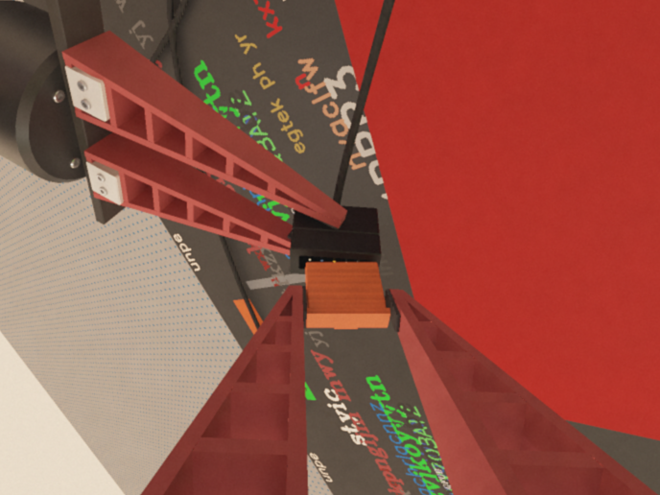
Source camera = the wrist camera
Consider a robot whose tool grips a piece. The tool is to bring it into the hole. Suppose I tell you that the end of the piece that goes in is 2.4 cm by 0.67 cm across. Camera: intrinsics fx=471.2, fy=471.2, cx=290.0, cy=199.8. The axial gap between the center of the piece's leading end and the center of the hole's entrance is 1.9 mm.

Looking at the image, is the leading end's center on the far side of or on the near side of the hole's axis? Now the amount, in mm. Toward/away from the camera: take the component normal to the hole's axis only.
Near side, 0.4 mm
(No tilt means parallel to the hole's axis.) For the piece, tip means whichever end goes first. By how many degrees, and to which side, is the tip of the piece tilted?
5.4° to the left
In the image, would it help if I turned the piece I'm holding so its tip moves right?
Yes
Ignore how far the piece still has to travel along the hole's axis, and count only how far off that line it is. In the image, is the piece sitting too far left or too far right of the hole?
Right
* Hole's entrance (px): x=334, y=264
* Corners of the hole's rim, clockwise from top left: x=299, y=255, x=371, y=260, x=368, y=274, x=298, y=268
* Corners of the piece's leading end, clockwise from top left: x=306, y=261, x=377, y=261, x=374, y=275, x=305, y=274
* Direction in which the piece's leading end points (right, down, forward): [-0.01, -0.65, 0.76]
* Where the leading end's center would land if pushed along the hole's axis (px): x=340, y=264
